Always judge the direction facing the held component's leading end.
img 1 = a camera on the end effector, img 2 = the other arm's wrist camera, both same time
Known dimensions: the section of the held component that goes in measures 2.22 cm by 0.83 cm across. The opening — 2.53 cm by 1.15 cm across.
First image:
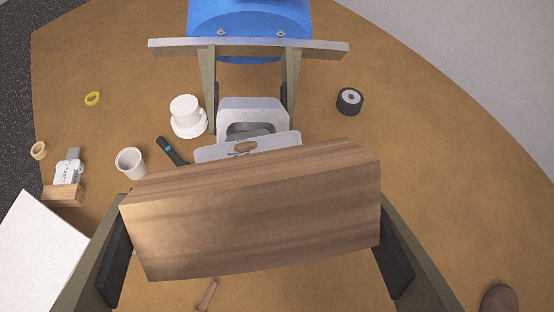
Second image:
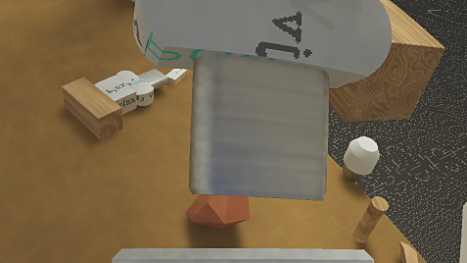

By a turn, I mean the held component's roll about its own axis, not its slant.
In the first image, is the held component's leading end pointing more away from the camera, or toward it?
Away
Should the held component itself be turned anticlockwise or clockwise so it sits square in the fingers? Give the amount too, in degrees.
Anticlockwise, 11°
